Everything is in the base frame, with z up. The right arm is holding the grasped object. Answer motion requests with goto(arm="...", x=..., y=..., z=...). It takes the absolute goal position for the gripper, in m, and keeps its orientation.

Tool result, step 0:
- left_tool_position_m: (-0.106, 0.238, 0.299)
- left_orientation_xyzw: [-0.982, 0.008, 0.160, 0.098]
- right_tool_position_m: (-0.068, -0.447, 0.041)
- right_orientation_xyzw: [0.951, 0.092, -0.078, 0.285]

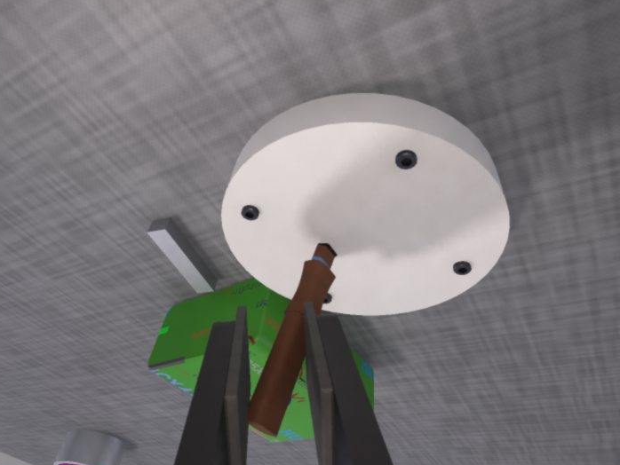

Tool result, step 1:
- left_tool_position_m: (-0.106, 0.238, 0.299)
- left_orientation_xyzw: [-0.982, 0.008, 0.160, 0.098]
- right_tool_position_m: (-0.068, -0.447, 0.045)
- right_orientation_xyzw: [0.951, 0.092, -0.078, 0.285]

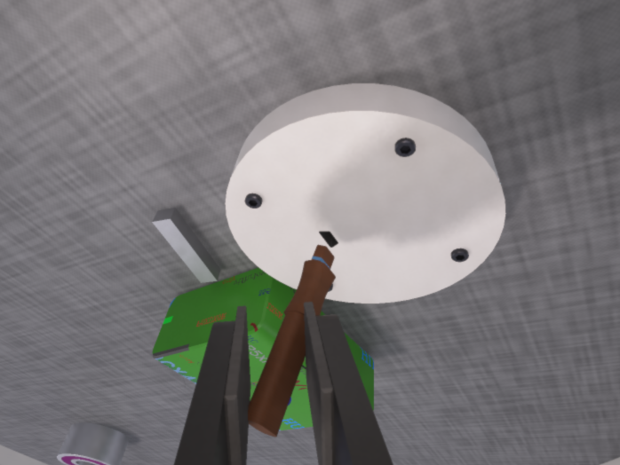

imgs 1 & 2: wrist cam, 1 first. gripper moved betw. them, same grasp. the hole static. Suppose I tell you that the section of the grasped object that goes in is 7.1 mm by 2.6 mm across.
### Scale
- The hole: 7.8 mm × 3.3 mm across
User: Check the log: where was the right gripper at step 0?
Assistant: (-0.068, -0.447, 0.041)
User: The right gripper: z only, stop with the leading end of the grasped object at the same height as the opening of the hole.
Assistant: goto(arm="right", x=-0.068, y=-0.447, z=0.039)
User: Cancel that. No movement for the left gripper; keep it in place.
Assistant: goto(arm="left", x=-0.106, y=0.238, z=0.299)
